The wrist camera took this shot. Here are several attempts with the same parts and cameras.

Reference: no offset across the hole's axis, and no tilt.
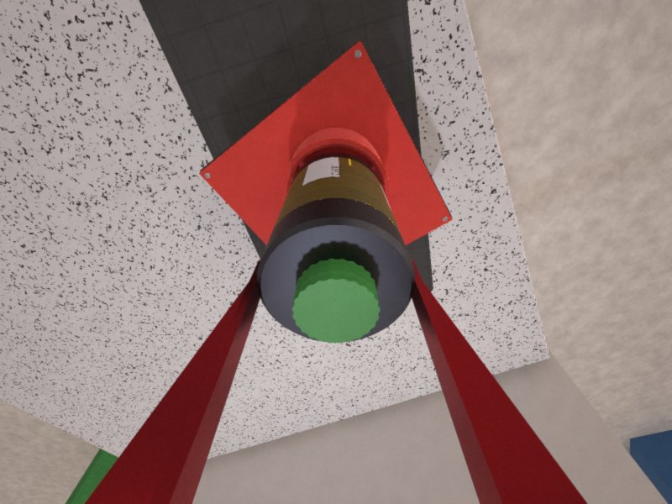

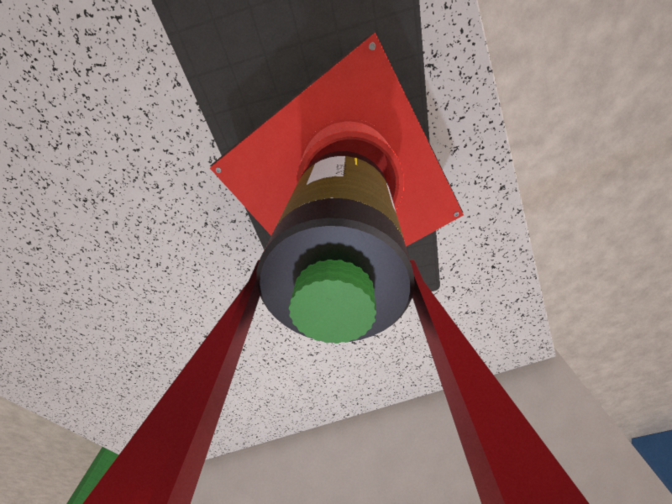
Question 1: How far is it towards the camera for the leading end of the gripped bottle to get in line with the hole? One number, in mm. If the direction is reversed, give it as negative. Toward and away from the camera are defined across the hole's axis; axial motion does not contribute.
2.9

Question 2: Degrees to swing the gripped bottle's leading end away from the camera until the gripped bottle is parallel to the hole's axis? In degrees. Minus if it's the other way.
0.3

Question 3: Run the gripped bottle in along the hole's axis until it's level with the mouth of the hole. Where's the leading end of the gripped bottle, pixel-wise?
(342, 193)

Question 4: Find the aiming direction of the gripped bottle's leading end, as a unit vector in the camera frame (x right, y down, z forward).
[0.05, -0.54, 0.84]

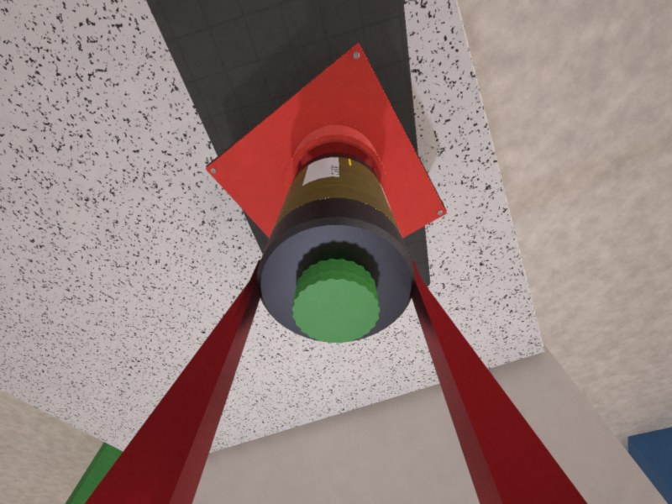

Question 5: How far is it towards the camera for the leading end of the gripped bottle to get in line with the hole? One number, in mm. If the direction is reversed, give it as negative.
0.0

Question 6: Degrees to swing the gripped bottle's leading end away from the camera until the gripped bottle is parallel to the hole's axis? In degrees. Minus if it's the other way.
0.0

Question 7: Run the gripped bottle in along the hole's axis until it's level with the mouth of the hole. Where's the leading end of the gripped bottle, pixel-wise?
(335, 188)

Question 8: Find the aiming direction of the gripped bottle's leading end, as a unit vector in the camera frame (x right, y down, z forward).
[0.00, -0.53, 0.85]

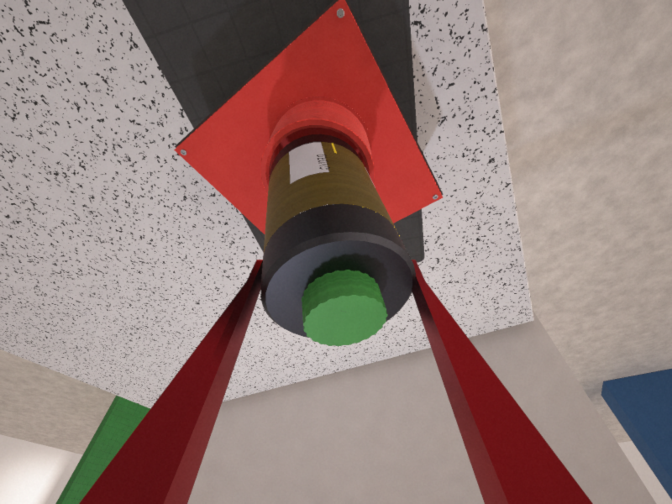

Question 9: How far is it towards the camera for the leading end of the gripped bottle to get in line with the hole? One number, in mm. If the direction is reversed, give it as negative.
-0.2

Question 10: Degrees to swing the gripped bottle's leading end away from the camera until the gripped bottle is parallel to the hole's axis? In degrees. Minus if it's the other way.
-1.3

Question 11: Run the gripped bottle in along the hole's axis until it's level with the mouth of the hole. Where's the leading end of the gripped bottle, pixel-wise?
(318, 178)

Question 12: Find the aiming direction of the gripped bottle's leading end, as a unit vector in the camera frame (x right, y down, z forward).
[-0.14, -0.65, 0.75]

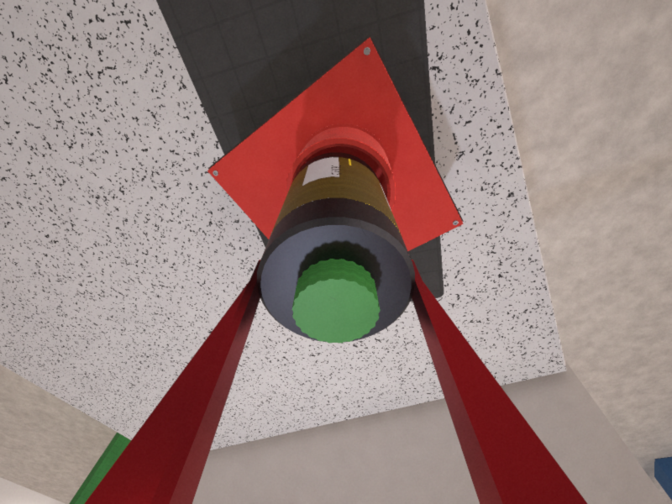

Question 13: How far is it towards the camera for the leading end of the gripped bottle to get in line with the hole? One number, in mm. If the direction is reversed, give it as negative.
1.3

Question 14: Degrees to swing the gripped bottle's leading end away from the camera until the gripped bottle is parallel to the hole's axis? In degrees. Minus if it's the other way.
-1.0

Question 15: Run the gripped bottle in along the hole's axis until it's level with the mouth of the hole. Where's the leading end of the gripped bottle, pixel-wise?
(336, 197)

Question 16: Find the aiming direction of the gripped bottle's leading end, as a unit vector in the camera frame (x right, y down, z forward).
[0.00, -0.53, 0.85]
